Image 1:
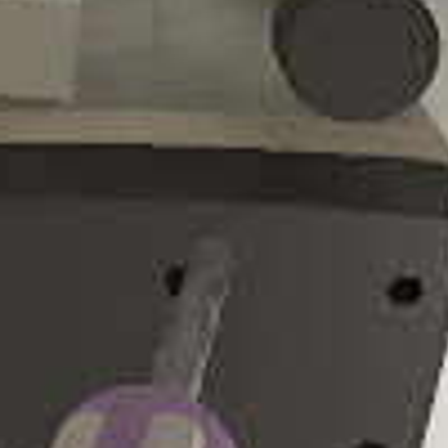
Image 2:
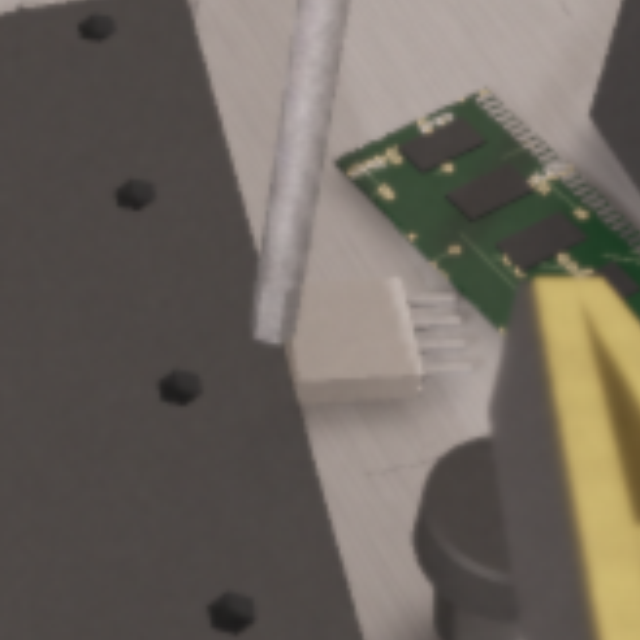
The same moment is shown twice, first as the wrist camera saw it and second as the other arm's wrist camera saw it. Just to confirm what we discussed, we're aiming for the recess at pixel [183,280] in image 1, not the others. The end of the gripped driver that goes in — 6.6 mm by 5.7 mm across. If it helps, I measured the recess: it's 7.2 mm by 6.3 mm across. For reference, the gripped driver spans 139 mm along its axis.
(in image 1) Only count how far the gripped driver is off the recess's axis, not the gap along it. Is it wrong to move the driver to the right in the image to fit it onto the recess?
Yes
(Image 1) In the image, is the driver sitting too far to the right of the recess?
Yes
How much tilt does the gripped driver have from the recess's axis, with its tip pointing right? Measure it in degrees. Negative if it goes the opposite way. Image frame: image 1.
9.4
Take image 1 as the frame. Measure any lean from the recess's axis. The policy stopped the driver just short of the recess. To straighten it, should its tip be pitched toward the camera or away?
Its tip should be pitched toward the camera.
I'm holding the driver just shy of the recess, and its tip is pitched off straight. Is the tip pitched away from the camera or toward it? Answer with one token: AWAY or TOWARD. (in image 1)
AWAY
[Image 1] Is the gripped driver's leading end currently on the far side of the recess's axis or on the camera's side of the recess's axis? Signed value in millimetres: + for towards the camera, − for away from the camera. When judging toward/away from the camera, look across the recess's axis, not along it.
12.6
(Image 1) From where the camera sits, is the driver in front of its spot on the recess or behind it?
in front
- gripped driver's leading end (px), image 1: (214,254)
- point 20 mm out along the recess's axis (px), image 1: (192,346)
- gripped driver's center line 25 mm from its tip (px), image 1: (196,310)
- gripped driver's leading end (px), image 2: (272,332)
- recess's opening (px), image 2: (180,387)
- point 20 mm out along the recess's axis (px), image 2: (169,299)
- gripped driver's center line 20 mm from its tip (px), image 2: (290,213)
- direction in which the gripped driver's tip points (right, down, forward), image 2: [-0.06, 0.75, 0.65]
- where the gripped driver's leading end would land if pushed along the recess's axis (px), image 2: (275,387)
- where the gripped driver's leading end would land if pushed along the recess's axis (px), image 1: (207,215)
